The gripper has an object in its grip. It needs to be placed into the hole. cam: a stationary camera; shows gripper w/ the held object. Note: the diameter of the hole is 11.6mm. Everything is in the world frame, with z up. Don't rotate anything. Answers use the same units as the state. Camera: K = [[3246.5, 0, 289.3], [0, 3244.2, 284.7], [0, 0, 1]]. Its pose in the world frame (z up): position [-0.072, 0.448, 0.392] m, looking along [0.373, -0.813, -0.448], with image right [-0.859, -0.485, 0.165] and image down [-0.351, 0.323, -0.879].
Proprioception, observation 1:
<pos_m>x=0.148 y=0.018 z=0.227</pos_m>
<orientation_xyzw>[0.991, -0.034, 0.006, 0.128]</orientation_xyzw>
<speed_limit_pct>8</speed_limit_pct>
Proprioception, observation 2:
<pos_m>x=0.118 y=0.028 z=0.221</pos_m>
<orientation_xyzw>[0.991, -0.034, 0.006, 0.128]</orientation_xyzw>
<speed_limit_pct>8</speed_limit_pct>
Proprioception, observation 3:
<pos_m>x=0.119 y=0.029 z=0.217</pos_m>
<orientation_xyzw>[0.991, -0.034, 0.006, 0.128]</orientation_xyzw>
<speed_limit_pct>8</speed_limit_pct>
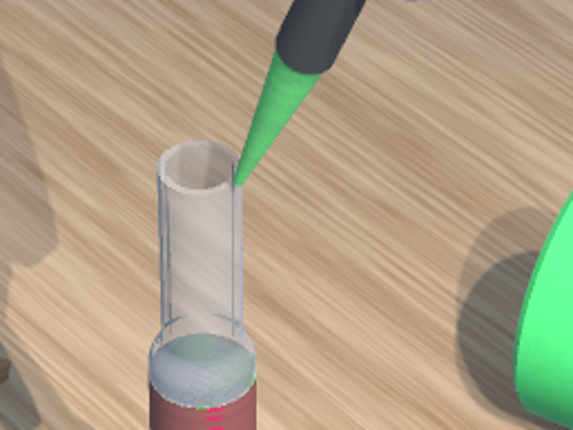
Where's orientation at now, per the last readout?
[0.991, -0.034, 0.006, 0.128]

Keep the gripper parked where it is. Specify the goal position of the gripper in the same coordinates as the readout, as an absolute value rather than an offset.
x=0.119 y=0.029 z=0.217

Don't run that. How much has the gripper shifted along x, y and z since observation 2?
x=0.001 y=0.001 z=-0.004
